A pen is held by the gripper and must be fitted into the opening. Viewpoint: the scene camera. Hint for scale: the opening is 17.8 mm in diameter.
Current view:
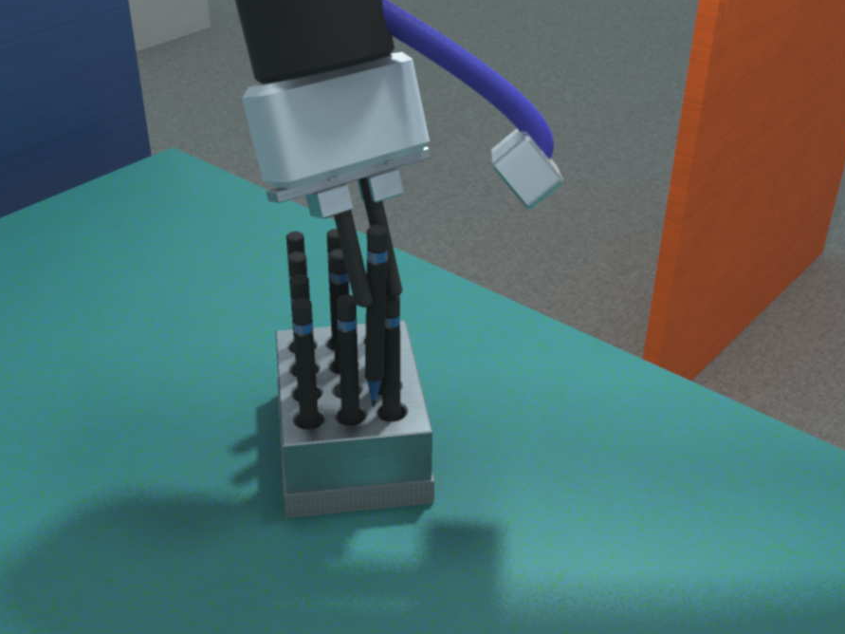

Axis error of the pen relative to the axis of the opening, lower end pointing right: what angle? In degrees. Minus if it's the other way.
-2
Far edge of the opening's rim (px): [346, 380]
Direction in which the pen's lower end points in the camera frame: [-0.04, 0.84, 0.54]
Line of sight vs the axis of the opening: 51°
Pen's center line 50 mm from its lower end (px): [375, 337]
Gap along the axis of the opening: 10.3 mm
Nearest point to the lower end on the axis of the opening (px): [346, 376]
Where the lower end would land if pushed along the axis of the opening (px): [373, 420]
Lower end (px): [373, 406]

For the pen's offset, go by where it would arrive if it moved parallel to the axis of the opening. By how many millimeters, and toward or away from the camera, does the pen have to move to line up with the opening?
30.2 mm away from the camera.

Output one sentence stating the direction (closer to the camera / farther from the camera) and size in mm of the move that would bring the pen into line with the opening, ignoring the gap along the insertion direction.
Move it 30.2 mm farther from the camera.
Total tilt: 2°
